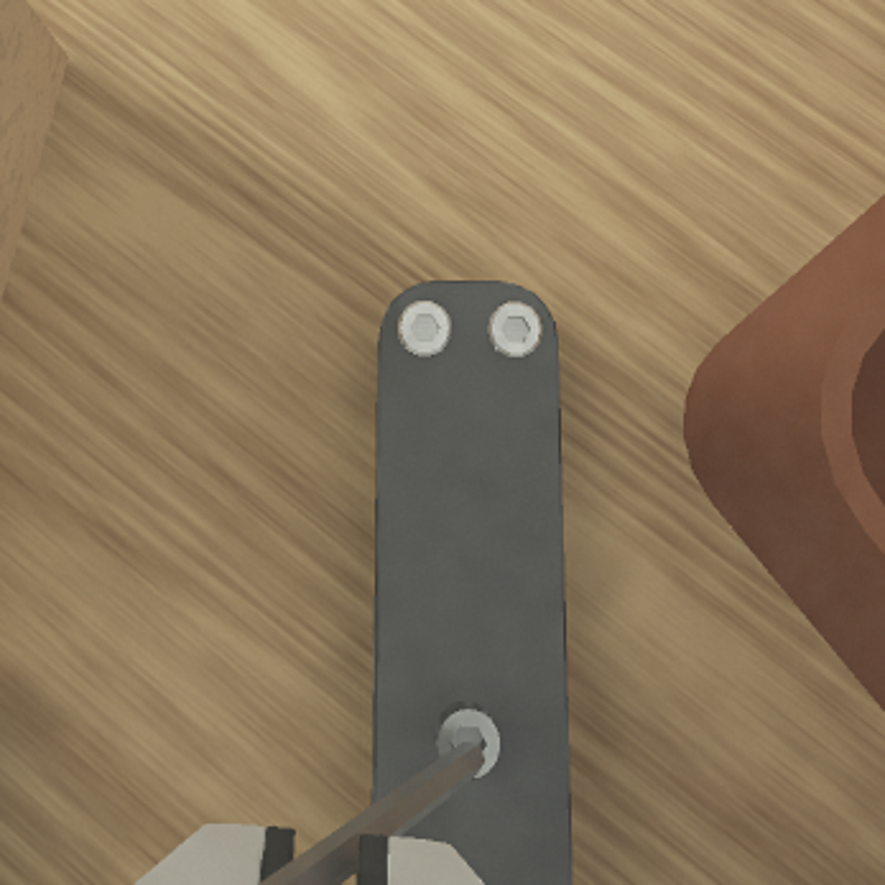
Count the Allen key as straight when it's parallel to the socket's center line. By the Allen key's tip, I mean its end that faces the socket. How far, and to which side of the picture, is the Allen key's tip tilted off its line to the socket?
20° to the right
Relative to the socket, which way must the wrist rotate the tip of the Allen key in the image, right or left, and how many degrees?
Left, 20 degrees
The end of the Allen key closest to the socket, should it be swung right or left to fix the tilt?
It should be swung left.
